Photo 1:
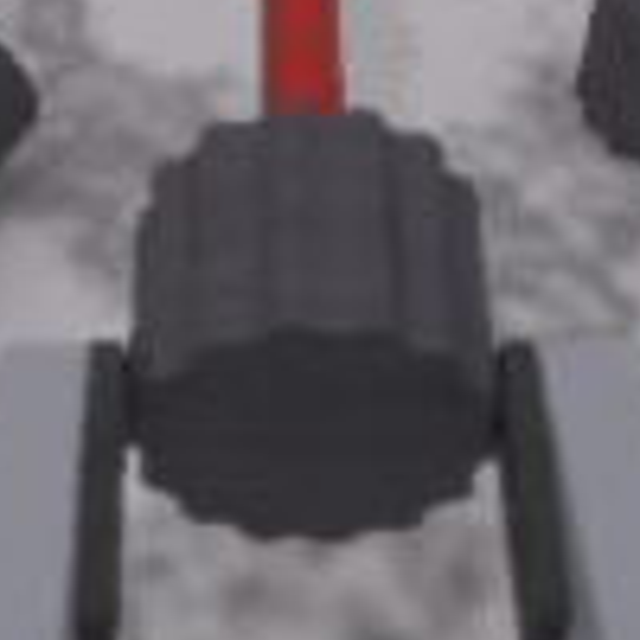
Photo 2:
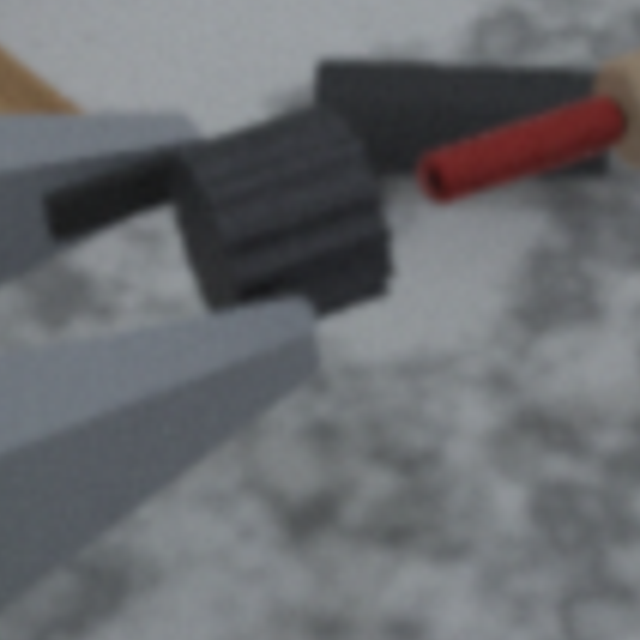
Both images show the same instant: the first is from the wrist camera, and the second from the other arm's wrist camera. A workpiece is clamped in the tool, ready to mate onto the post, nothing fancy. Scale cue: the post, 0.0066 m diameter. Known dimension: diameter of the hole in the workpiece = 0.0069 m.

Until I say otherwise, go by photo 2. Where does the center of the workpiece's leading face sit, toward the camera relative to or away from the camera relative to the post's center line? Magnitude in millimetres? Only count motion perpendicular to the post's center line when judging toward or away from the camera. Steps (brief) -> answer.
Photo 2: leading end at [352, 200], post at [423, 184]
Photo 1: leading end at [309, 227], post at [305, 147]
Let g be the gap along the axis, d the offset away from photo 2's camera, and s the offset downward in photo 2
s ≈ -0.9 mm
In photo 2 it looks 8.6 mm out along the axis: 0.95 g + 0.32 d = 8.6
In photo 1 it looks 0.1 mm across the axis (right is positive): -0.74 d + 0.67 s = 0.1
Solving: g = 9.4 mm, d = -1.0 mm
=> toward, 1.0 mm
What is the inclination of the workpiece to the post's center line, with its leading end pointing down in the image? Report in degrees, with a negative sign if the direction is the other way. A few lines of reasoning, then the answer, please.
Leading end at [352, 200]
10 mm back along its center line: [274, 226]
If it were straight, that would be at [274, 227]
The difference has a component of 1.0 px up in the image
At about 8.54 px/mm, that's 1.0 / 8.54 = 0.1 mm
Its rear end leans asin(0.1 / 10) = 1° that way, so its leading end points down in the image
=> +1
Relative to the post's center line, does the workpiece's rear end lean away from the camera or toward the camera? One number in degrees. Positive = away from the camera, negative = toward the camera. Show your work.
If it were straight, the workpiece would be seen about 73° from end-on
It's seen about 74° from end-on
Its rear end leans 74 - 73 = 1° away from the camera, so its leading end points toward the camera
=> +1
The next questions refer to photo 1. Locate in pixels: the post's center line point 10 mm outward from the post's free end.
[309, 246]
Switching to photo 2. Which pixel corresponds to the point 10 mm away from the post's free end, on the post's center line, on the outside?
[347, 210]
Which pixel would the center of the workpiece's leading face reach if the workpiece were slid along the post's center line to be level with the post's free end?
[423, 176]
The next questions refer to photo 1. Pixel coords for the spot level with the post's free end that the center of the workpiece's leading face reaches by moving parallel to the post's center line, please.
[305, 135]
